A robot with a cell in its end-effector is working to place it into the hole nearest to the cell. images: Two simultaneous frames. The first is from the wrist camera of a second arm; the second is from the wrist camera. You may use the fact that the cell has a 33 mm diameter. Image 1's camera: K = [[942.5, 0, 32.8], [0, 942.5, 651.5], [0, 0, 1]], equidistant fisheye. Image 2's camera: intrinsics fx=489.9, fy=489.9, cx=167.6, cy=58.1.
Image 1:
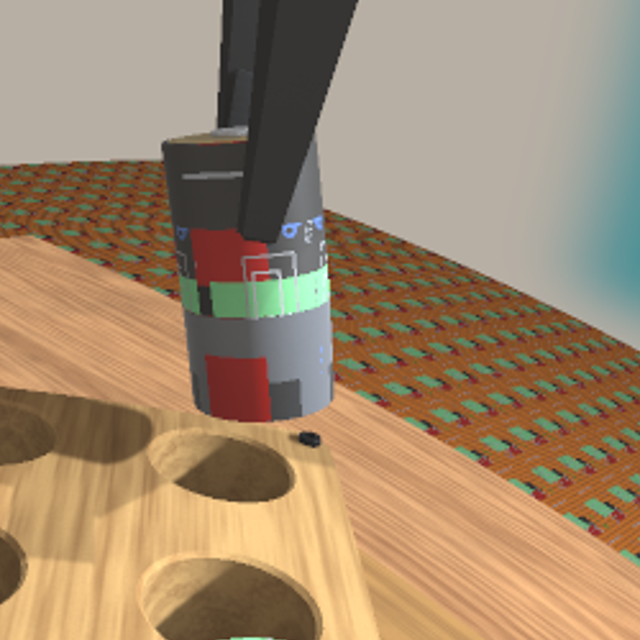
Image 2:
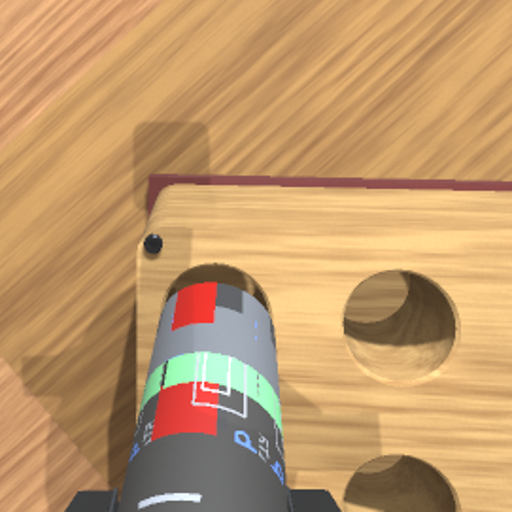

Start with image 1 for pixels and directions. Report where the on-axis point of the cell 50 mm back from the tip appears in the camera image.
(243,184)
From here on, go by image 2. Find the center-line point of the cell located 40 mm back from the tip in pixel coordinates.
(205,481)
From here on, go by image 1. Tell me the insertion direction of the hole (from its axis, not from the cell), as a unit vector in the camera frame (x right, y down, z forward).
[-0.08, 0.76, 0.65]
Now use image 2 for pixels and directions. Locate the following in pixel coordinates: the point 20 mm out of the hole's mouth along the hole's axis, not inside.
(217,356)
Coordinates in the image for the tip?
(216,331)
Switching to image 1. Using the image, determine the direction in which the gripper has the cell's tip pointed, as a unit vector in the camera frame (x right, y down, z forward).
[0.17, 0.81, 0.56]
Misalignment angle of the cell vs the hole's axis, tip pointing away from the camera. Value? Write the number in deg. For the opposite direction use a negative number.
-2
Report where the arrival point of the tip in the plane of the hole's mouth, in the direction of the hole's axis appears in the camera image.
(248,466)
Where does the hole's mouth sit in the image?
(222,462)
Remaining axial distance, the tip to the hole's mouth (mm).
18.7 mm
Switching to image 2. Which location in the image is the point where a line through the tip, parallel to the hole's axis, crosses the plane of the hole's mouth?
(215,299)
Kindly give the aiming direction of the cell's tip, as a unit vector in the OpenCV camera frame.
[0.15, -0.25, 0.96]
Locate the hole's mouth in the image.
(215,319)
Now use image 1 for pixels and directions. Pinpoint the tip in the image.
(263,397)
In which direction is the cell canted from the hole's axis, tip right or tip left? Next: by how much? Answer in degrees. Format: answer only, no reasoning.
Right, 15°
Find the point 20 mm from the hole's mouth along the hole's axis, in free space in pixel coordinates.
(237,388)
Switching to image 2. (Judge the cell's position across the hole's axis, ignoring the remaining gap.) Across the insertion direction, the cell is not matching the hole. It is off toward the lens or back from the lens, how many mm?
Toward the lens, 6.4 mm.
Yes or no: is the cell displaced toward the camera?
Yes
